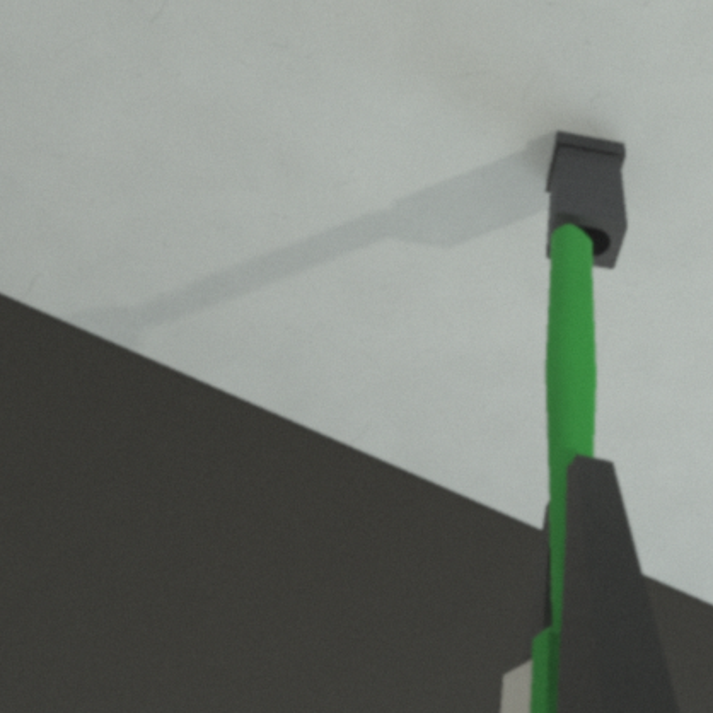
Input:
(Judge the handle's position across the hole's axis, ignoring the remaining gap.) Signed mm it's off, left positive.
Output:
4.2 mm

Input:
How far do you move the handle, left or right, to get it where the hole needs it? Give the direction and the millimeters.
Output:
4.2 mm right

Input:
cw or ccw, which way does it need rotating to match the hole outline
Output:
ccw

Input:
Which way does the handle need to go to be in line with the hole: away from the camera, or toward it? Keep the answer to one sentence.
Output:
It needs to go away from the camera.

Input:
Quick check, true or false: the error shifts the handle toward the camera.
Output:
True

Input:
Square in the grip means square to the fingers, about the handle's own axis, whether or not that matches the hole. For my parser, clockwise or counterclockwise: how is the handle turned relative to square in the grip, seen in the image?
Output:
clockwise

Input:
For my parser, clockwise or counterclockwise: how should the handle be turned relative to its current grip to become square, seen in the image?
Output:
counterclockwise

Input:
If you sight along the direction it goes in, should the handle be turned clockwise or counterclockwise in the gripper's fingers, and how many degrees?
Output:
Counterclockwise, 19 degrees
